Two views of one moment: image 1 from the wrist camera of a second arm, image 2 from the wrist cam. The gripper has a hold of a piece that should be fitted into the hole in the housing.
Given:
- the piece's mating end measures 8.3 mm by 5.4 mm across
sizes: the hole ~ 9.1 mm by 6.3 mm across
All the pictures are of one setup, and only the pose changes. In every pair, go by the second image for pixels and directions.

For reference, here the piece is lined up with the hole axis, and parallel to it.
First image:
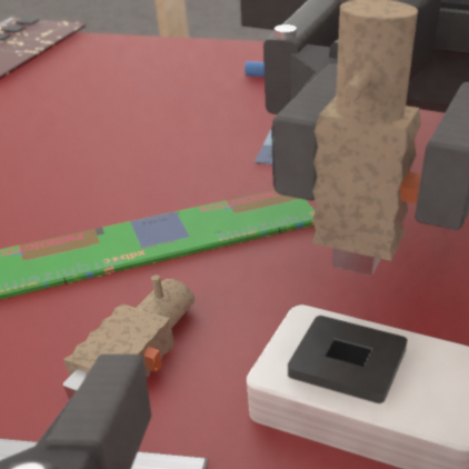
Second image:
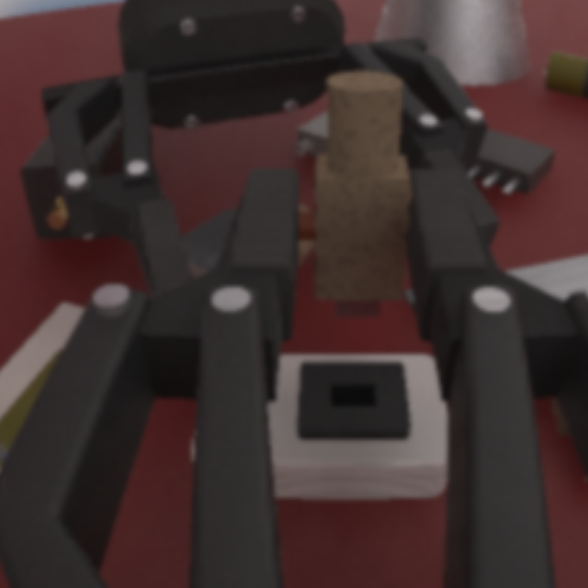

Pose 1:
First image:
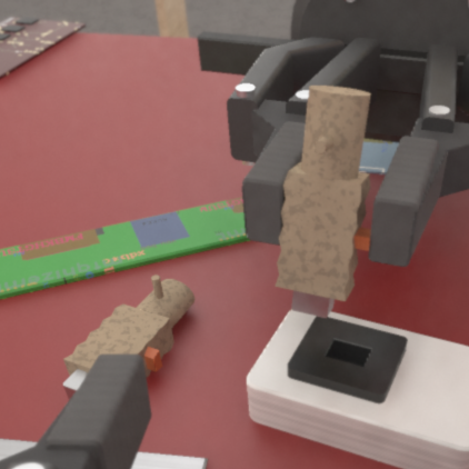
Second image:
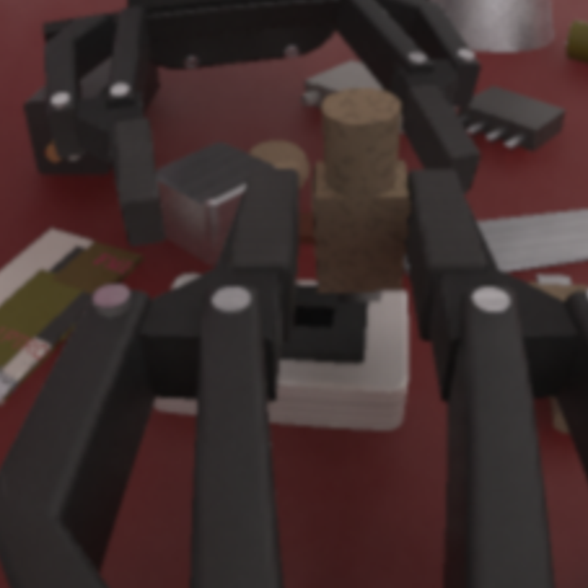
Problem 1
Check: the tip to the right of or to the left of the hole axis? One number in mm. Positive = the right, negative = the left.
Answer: 9
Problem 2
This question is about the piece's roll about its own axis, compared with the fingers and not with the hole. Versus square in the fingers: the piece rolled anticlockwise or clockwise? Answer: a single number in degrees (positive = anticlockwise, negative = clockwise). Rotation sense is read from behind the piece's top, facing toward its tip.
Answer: 0
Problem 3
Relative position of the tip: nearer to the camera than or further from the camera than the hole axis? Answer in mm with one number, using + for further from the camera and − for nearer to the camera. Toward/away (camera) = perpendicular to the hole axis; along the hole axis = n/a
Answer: -2
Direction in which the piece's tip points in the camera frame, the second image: [0.04, 0.69, 0.73]
